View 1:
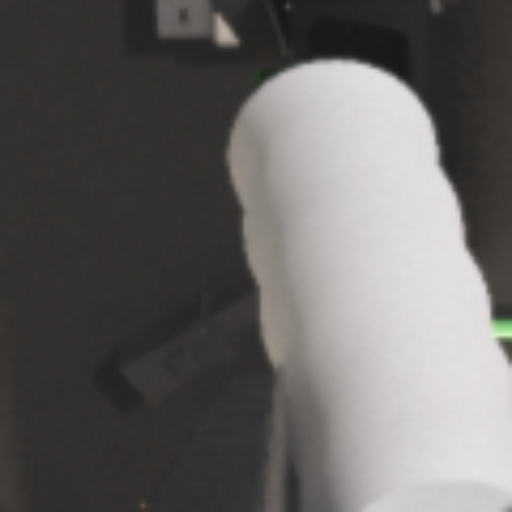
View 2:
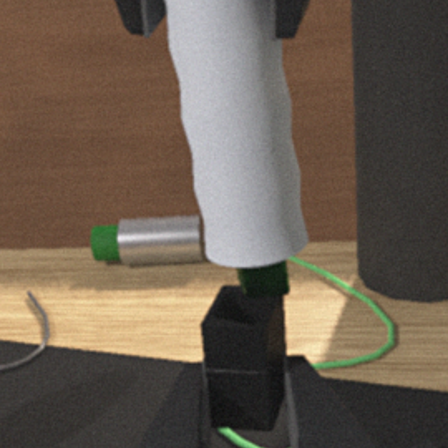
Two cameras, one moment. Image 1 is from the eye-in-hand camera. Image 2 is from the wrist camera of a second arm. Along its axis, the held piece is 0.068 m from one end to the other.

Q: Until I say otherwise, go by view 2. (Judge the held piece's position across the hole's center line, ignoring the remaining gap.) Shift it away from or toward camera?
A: Away
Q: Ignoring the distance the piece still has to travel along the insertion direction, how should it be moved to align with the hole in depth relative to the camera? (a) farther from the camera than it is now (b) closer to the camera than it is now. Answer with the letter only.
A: a
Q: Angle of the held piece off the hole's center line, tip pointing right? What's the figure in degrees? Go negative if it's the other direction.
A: 5
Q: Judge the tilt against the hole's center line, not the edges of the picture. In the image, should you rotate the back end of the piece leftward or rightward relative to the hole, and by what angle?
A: Rightward, 5°
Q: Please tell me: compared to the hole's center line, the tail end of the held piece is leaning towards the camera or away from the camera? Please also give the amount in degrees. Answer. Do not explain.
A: 1 degree away
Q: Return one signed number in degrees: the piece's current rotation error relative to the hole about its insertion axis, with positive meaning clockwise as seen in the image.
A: -23
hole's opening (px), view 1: (361, 85)
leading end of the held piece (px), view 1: (320, 109)
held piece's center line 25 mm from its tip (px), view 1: (358, 253)
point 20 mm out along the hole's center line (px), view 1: (376, 196)
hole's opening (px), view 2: (243, 305)
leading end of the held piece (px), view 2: (262, 285)
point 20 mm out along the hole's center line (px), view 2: (236, 212)
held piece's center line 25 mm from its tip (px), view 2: (244, 164)
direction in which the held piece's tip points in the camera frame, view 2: [0.17, 0.89, 0.43]
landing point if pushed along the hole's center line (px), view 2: (264, 307)
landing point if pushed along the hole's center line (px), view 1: (318, 84)
